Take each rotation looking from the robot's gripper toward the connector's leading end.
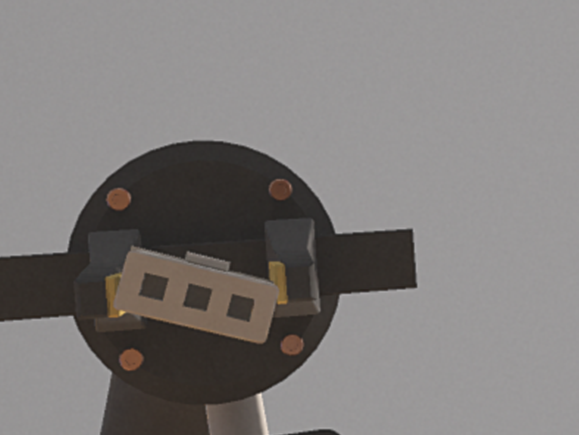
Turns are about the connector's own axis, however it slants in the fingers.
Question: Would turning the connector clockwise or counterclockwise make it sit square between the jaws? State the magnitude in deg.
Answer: Clockwise, 19 degrees

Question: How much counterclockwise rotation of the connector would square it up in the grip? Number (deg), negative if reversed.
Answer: -19
